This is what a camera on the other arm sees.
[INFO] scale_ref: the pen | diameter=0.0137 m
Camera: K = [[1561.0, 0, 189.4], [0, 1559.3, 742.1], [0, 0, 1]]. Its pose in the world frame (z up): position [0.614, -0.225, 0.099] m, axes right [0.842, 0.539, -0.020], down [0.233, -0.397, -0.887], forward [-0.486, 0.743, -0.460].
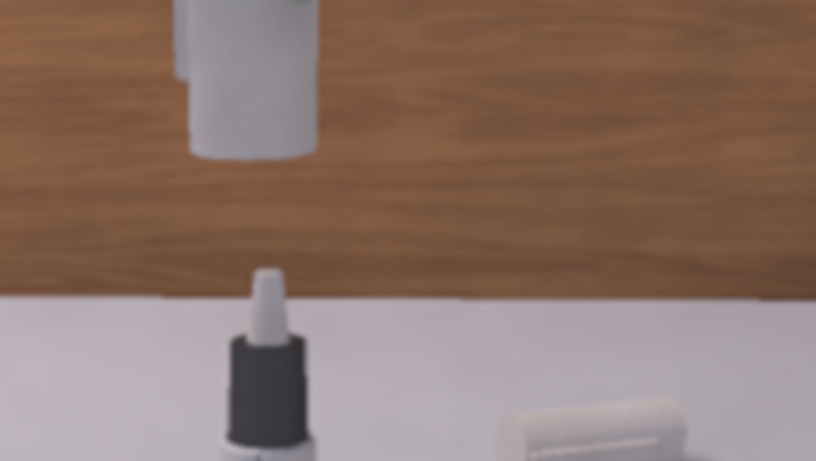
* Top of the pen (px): (268, 272)
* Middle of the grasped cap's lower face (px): (253, 151)
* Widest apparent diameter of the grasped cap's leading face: 124 px
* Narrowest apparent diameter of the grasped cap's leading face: 16 px
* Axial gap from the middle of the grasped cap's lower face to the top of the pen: 18 mm
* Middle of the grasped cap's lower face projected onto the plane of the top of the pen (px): (253, 270)
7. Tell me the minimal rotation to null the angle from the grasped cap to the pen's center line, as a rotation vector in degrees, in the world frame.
[0, 0, 0]
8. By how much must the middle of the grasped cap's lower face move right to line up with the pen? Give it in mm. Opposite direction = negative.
2
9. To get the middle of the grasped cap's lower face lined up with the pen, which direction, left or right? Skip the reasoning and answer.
Right
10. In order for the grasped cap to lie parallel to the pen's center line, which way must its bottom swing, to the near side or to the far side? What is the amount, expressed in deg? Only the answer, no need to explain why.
0.0°
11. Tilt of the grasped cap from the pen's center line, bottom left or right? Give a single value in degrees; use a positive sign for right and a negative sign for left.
0.0
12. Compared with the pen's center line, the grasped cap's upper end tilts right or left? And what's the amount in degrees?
0.0°
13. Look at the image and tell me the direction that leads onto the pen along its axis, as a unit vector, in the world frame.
[0.00, 0.00, -1.00]
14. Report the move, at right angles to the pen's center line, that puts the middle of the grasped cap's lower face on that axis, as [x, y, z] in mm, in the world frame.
[2.7, 0.2, 0.0]
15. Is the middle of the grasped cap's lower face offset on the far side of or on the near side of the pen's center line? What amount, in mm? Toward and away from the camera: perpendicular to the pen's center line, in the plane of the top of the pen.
Hard to tell from this view: probably between 5 mm to the near side and 6 mm to the far side. I'd look again from closer, or from another side.
